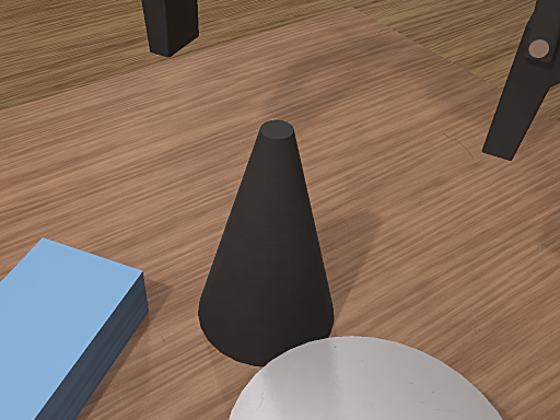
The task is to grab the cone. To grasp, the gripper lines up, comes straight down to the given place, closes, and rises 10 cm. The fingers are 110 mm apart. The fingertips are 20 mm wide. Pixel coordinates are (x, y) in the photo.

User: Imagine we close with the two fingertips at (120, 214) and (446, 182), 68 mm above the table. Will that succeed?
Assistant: Yes
